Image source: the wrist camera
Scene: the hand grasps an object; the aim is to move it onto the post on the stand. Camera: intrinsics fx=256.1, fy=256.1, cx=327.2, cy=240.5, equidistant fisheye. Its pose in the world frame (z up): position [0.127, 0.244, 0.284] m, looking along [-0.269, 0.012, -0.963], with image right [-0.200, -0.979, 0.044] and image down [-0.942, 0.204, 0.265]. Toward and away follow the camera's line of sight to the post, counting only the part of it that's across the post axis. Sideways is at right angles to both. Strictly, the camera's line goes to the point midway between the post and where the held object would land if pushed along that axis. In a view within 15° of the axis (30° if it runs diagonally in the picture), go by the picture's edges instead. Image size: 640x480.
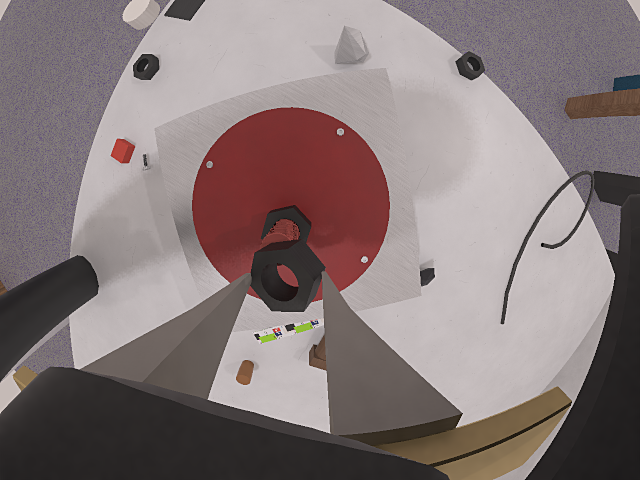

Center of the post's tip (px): (277, 249)
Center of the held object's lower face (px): (293, 269)
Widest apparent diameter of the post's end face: 33 px
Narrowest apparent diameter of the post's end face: 31 px
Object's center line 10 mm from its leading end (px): (285, 276)
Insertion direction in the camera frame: [-0.04, -0.27, 0.96]
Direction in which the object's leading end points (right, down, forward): [0.30, -0.28, 0.91]
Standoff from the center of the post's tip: 7.6 mm
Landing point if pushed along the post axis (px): (294, 264)
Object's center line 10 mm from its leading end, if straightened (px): (292, 276)
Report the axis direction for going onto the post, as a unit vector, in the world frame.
[0.00, 0.00, -1.00]
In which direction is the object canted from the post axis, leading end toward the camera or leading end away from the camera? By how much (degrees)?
Toward, 9°
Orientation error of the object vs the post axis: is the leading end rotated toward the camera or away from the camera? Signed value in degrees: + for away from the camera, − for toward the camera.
-9
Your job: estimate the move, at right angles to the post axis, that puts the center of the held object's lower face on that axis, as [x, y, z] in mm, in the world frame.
[10.3, 7.5, 0.0]
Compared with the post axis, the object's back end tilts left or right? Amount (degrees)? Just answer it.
Left, 18°
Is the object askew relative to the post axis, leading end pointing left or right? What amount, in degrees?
Right, 18°
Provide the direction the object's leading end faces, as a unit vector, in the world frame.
[-0.04, -0.34, -0.94]
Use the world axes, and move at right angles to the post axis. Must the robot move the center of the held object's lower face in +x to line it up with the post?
Yes
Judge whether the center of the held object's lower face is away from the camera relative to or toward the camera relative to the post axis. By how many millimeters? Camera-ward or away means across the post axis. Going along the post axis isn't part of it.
Away, 4.8 mm
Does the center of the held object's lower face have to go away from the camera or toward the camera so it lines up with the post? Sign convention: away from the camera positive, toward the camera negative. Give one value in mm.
-4.8
